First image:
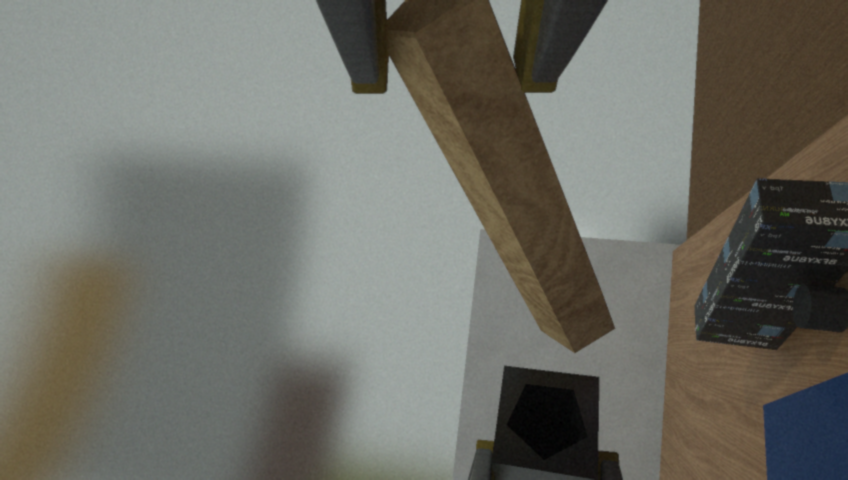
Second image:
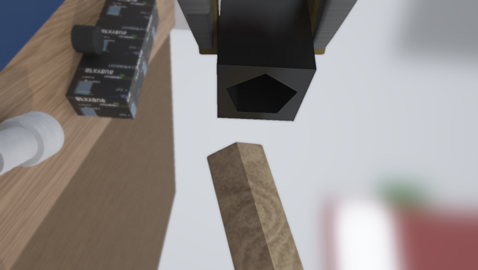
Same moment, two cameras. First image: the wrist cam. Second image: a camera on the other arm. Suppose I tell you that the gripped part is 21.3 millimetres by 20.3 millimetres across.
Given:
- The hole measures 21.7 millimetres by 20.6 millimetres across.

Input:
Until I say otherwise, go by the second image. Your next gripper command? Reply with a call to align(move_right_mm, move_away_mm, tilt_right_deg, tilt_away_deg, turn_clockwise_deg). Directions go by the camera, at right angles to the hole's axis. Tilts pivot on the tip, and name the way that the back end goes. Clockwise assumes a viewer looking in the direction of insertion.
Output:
align(9.0, -26.8, -16, -4, -2)
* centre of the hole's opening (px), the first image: x=547, y=418
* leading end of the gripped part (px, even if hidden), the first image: x=578, y=320
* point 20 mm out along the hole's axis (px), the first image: x=546, y=387
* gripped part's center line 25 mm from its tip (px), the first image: x=554, y=268
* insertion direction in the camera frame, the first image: [0.18, 0.63, 0.76]
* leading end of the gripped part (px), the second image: x=233, y=153
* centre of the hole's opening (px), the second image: x=260, y=96
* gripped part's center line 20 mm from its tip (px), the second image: x=248, y=204
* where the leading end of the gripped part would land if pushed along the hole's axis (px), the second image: x=234, y=136
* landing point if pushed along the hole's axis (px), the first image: x=577, y=333
